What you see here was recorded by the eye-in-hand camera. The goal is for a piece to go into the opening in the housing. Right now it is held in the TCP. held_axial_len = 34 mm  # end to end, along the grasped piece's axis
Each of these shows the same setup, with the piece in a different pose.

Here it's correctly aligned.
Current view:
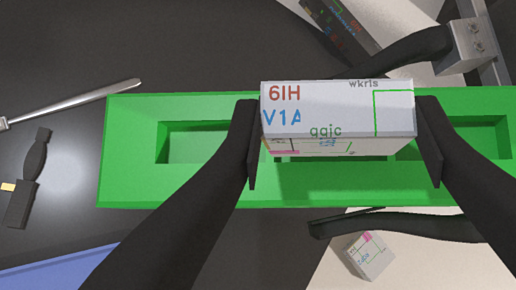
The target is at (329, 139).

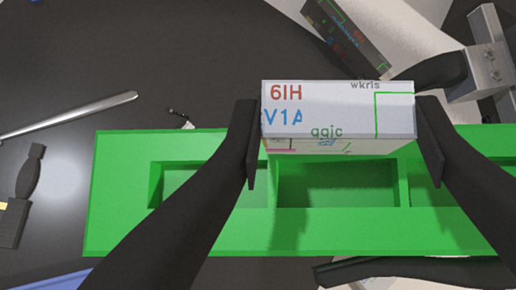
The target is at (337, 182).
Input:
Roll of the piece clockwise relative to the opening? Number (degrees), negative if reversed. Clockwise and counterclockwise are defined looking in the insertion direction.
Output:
1
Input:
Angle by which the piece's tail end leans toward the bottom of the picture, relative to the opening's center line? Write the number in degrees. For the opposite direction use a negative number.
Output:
1
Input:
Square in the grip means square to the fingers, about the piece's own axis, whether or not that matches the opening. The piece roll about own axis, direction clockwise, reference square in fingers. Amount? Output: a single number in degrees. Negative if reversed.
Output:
1
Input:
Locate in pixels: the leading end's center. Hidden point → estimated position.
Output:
(326, 132)

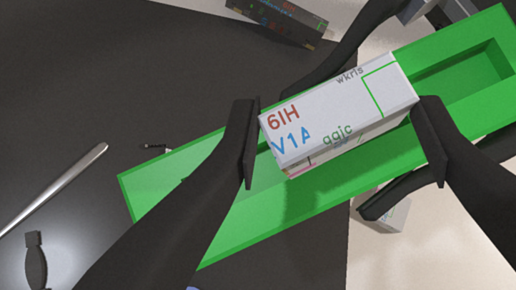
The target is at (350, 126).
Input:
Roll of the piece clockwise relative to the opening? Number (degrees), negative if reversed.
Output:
-2
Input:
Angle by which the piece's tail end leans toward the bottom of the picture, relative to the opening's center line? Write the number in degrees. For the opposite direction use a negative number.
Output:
-2
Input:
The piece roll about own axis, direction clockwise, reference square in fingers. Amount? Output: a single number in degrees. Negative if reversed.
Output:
-26
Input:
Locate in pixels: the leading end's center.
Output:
(333, 132)

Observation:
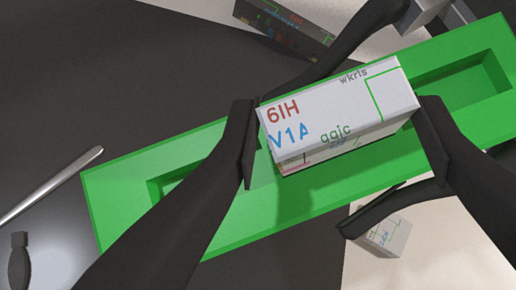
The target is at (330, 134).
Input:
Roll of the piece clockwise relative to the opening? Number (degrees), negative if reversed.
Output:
0
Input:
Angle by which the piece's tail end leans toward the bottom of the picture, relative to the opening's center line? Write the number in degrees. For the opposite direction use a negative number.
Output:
0
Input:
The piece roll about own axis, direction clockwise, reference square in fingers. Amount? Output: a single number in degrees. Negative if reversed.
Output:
-21
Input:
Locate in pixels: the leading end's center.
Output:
(330, 133)

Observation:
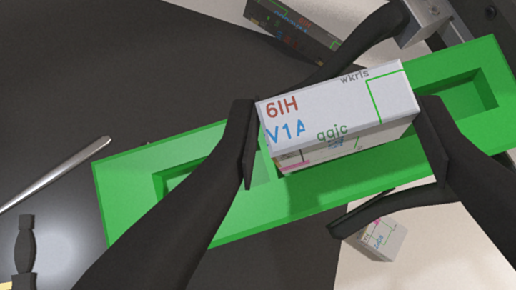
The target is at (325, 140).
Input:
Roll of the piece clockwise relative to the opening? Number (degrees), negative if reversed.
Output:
1
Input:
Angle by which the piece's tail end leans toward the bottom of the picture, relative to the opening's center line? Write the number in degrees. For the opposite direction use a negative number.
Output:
-1
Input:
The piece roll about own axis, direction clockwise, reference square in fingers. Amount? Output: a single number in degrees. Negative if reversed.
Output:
-16
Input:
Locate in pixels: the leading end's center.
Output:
(333, 135)
